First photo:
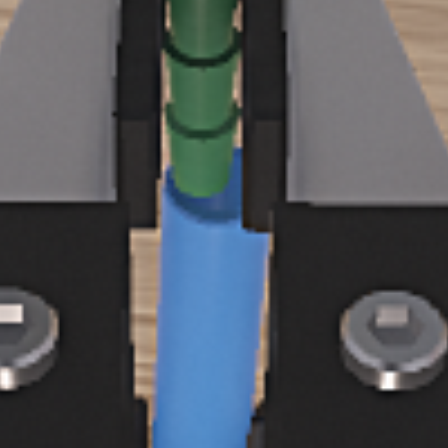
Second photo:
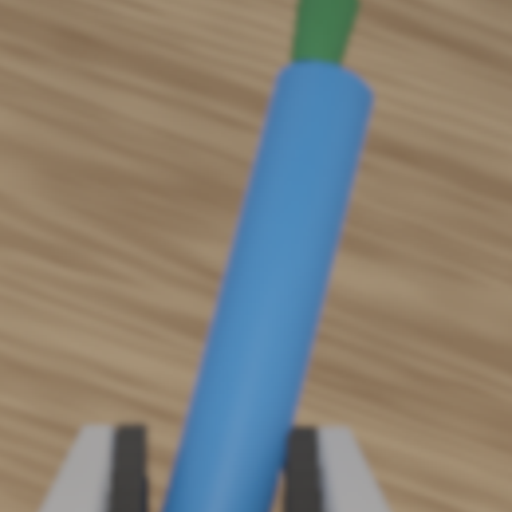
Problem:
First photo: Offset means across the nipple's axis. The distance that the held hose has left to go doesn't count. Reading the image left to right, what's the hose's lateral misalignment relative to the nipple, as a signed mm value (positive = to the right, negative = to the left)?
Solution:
+1.3 mm

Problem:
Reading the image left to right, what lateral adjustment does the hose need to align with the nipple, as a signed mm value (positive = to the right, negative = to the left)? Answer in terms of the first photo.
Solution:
-1.3 mm

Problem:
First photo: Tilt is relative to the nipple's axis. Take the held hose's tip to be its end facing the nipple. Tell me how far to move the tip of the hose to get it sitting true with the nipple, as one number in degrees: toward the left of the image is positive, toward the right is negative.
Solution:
2.1°
